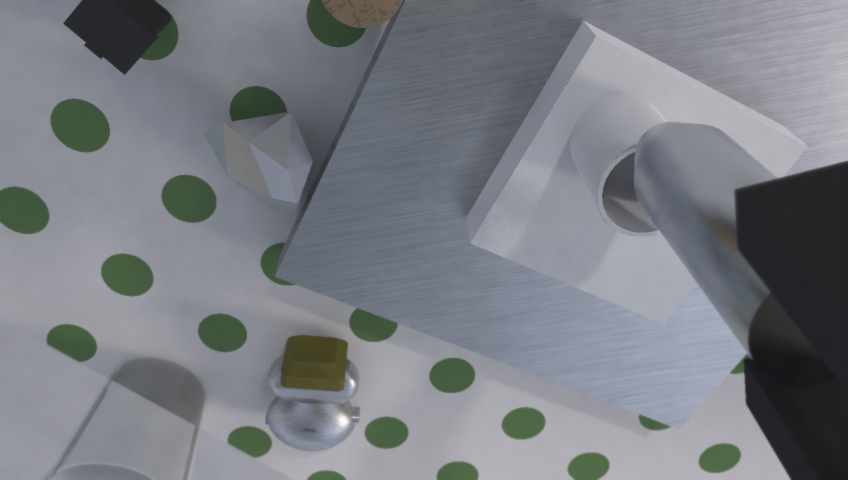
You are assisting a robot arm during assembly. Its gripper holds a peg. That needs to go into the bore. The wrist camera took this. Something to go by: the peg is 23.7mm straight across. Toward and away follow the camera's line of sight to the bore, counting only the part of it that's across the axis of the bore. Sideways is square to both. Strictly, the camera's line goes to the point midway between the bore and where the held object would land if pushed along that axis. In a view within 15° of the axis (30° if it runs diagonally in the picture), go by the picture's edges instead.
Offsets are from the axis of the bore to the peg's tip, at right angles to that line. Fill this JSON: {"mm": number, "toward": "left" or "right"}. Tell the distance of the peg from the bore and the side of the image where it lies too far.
{"mm": 8, "toward": "right"}
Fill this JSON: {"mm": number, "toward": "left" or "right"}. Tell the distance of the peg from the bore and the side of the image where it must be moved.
{"mm": 8, "toward": "left"}
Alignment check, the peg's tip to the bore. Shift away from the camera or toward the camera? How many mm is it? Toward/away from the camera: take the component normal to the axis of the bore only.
Away, 11 mm
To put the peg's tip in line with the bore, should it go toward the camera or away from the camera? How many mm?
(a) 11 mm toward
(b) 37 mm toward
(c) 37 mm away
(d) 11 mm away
d
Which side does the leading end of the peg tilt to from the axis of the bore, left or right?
Left
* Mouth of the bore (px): (650, 190)
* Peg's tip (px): (664, 150)
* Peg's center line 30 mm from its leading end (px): (715, 205)
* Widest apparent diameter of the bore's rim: 100 px
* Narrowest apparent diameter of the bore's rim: 81 px
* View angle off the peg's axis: 30 degrees
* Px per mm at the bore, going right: 4.1
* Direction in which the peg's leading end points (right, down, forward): [-0.06, -0.48, 0.87]
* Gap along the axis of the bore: 6 mm
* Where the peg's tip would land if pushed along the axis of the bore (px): (657, 140)
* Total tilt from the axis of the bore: 2 degrees
